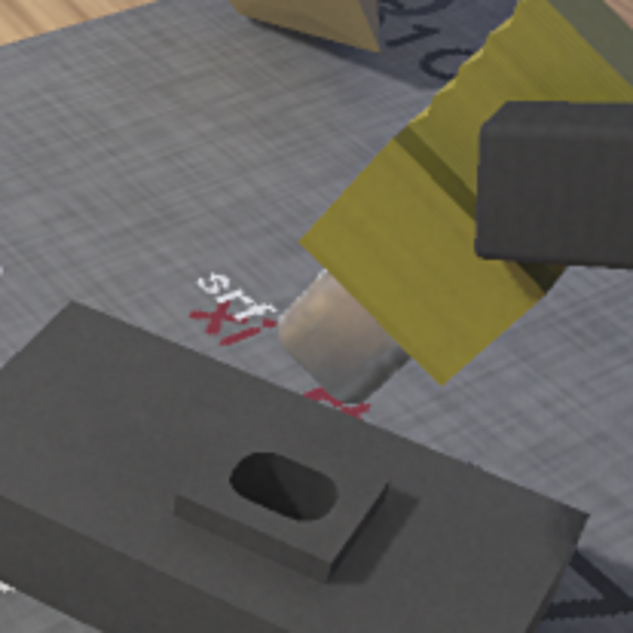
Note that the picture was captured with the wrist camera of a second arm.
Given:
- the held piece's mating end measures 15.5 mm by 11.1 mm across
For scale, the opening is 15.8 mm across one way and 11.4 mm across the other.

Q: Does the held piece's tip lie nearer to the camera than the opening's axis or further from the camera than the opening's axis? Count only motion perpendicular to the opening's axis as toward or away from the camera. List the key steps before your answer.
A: Tip at (324, 357), opening at (284, 485)
Gap along the axis ≈ 29.5 mm
Pushed straight in, it lands at (289, 518)
Its miss has a component of 30.4 px nearer to the camera
Scale that way ≈ 4.74 px/mm
Offset = 30.4 / 4.74 = 6.4 mm
Answer: Nearer

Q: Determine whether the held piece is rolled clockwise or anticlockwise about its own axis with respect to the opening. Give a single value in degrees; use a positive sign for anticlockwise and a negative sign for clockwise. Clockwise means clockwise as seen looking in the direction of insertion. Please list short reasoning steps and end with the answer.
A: Across its tip, its midline runs from (284, 316) to (364, 397)
Matched to the opening, that would run from (283, 317) to (365, 396)
So it's rolled about 2° clockwise
Answer: -2

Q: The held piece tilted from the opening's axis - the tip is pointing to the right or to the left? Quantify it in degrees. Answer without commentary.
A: 28 degrees left

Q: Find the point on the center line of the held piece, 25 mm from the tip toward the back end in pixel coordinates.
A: (457, 226)

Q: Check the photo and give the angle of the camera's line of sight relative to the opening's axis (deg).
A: 47
